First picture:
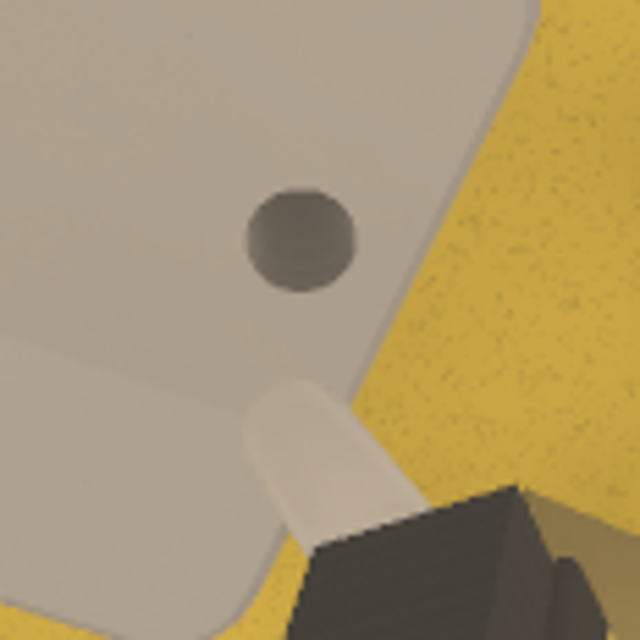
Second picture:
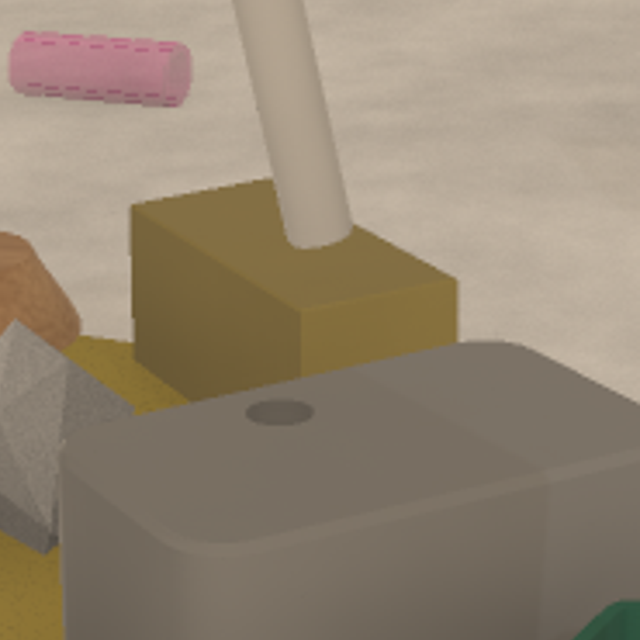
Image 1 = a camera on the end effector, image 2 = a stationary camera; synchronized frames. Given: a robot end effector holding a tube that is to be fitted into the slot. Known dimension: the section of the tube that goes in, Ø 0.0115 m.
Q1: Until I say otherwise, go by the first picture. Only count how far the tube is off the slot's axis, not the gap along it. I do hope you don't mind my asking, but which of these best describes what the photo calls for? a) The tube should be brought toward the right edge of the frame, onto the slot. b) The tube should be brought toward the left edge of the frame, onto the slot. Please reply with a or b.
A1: a
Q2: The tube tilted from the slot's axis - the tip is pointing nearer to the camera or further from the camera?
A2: Further
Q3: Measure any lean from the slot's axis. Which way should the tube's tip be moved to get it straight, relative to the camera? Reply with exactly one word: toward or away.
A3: toward
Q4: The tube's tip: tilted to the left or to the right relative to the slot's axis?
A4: Left
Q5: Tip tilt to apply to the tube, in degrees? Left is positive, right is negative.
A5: -11.0°
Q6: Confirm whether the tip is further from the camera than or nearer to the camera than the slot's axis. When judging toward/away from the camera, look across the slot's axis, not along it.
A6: Further
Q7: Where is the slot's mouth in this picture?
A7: [301, 241]
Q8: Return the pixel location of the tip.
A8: [295, 432]
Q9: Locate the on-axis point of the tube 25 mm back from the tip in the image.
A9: [358, 517]
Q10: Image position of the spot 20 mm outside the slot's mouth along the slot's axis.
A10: [310, 305]
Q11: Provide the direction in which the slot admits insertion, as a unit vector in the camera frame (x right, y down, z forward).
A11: [-0.24, -0.39, 0.89]
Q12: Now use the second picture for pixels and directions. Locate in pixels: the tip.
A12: [321, 237]
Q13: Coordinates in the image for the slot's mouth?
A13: [279, 412]
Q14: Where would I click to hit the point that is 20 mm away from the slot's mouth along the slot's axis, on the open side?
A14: [279, 308]
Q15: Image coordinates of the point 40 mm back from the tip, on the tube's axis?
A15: [272, 22]
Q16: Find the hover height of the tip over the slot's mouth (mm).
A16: 31.0 mm
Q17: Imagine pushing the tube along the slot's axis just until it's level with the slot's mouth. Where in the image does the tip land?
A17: [321, 398]
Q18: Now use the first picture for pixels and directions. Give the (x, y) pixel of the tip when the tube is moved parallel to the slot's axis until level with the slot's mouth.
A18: [283, 319]
